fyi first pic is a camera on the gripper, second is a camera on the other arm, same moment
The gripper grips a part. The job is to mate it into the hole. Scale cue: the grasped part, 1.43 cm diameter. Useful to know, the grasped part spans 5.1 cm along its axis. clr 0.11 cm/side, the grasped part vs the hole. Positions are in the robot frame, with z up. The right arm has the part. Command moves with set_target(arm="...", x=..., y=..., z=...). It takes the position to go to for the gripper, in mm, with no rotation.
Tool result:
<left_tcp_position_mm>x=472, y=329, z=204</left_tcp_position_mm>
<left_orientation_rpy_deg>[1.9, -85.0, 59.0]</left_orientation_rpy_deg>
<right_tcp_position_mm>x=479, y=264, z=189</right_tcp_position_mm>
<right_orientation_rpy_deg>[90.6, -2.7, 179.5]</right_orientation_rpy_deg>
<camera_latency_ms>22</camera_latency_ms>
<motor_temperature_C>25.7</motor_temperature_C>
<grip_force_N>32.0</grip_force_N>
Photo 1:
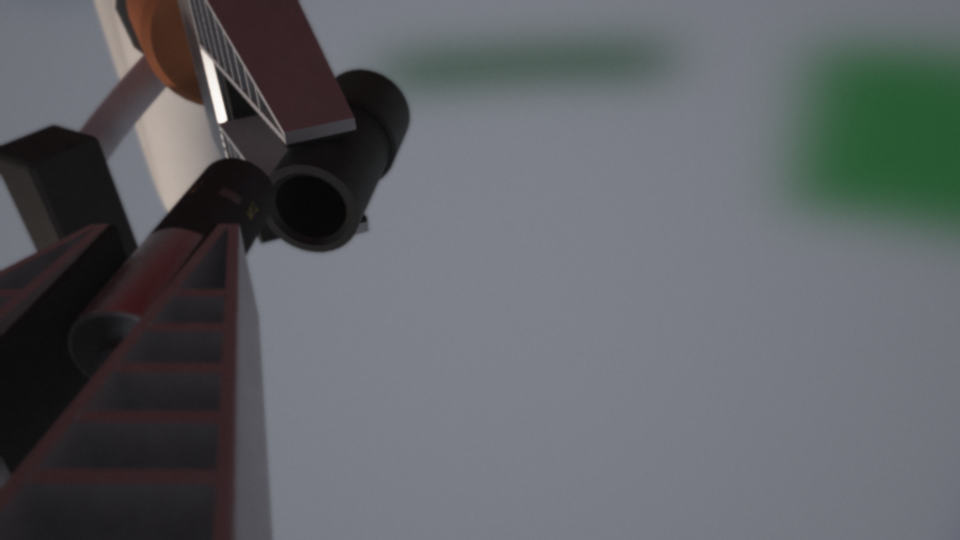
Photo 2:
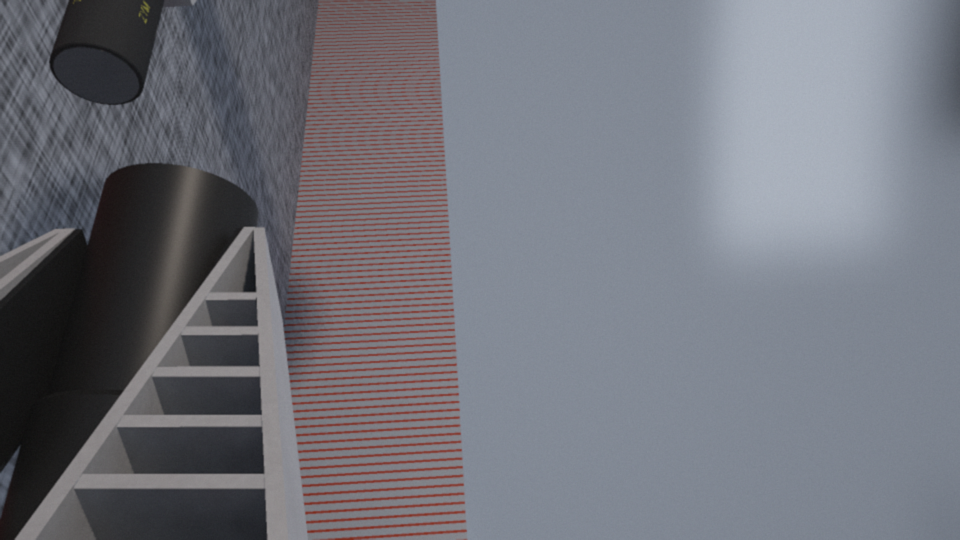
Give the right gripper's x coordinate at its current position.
479
